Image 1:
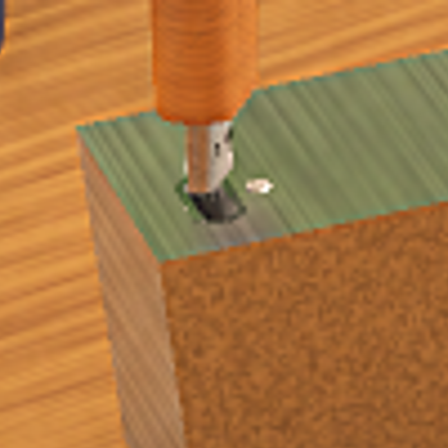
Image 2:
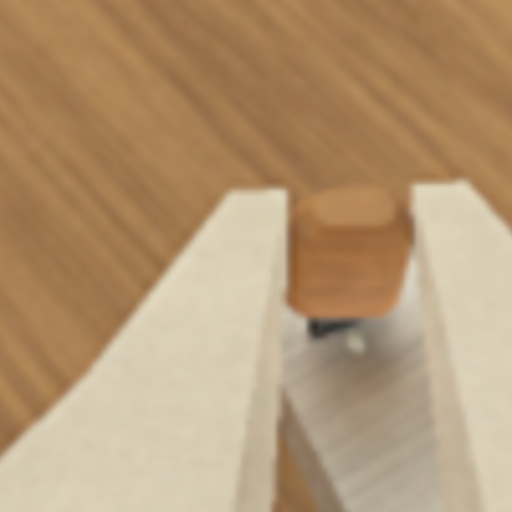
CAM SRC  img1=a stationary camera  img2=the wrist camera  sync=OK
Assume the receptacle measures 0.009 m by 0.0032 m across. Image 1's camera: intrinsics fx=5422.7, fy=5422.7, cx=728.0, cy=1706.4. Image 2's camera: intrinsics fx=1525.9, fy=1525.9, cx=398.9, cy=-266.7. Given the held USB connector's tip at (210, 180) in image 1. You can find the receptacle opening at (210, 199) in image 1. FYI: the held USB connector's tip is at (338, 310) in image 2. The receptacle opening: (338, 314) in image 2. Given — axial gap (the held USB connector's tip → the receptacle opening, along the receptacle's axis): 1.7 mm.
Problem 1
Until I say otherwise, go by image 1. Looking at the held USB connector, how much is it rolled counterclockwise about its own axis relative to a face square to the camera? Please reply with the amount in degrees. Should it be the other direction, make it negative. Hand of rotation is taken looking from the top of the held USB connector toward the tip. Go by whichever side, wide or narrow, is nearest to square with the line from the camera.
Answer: -14

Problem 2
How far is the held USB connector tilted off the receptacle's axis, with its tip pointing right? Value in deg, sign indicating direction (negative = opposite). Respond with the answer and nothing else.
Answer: -6

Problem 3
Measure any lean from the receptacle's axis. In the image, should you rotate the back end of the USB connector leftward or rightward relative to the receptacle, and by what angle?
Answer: Leftward, 6°

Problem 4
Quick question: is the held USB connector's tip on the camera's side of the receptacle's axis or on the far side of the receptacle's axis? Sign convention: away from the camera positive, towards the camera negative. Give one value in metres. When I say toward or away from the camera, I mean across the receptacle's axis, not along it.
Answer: 0.000

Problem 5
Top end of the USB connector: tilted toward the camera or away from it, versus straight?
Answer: Away

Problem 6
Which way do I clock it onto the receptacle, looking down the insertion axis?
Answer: Counterclockwise

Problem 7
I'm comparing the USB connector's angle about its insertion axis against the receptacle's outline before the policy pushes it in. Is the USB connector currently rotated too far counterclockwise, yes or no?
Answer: No.
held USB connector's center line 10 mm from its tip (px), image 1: (206, 65)
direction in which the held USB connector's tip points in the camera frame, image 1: [-0.02, 0.83, 0.56]
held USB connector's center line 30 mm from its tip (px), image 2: (354, 216)
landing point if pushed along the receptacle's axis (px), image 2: (339, 315)
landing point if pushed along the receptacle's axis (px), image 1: (212, 198)

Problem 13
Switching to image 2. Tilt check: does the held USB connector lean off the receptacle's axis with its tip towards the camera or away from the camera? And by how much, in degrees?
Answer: away, 5°
